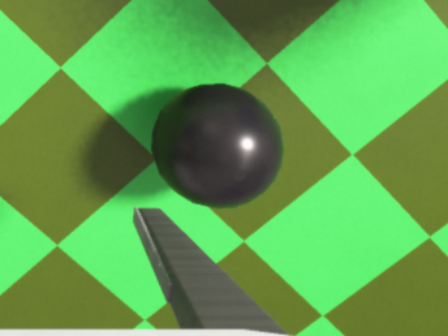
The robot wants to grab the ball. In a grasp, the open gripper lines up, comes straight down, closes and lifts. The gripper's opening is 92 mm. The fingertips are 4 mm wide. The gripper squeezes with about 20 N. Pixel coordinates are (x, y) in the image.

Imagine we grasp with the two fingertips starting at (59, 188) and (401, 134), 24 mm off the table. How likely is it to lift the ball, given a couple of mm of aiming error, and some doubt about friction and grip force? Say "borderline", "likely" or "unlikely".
borderline
